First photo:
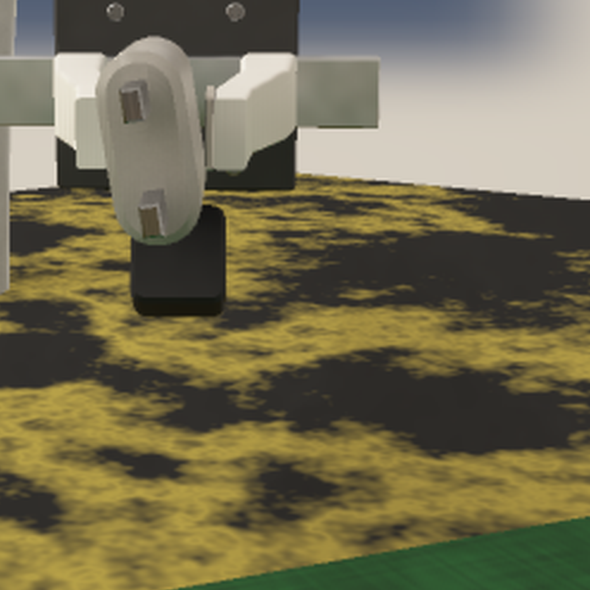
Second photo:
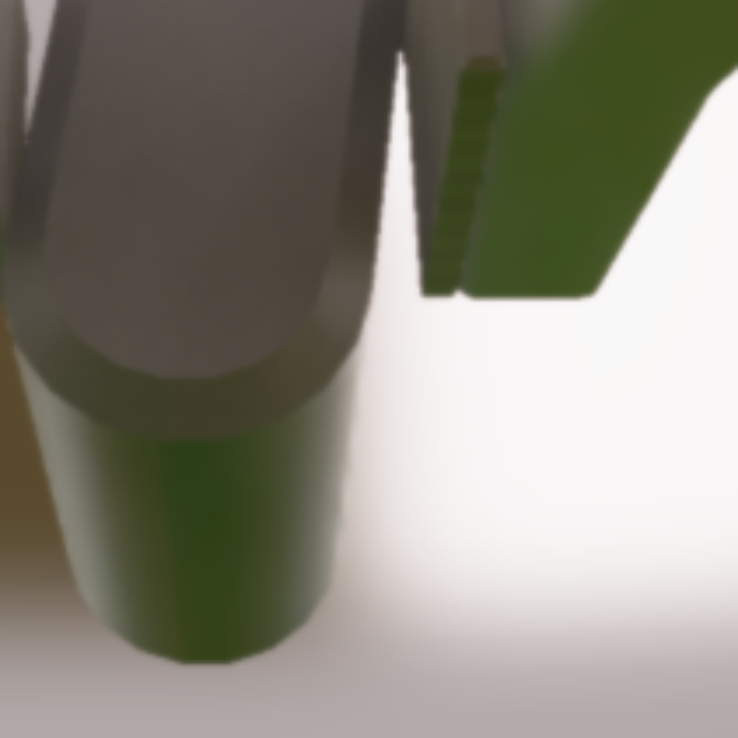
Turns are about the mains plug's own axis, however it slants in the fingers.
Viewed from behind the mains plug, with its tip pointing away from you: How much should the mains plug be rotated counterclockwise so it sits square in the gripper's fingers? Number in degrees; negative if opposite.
8.9
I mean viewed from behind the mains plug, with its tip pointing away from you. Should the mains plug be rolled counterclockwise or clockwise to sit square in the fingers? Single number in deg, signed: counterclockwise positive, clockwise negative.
8.9
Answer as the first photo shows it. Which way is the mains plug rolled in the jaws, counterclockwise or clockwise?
counterclockwise
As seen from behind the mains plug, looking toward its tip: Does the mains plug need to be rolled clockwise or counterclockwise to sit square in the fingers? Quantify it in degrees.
8.9° counterclockwise
